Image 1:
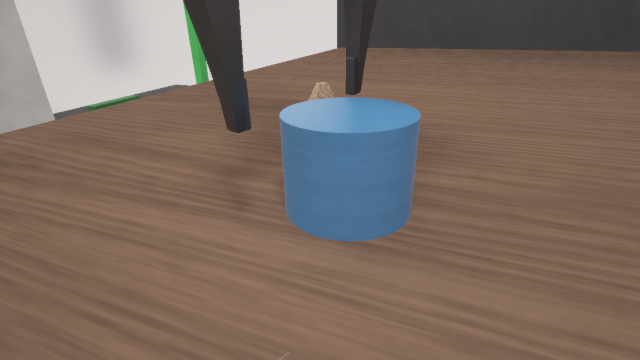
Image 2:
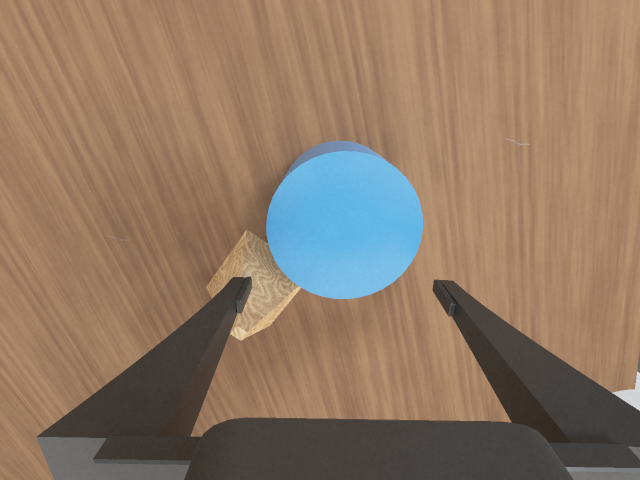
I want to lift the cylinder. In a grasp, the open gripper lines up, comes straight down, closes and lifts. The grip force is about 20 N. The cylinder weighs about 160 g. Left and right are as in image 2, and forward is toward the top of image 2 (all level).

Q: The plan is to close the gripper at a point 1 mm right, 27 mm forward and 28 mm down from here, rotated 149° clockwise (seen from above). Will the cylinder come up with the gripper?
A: Yes
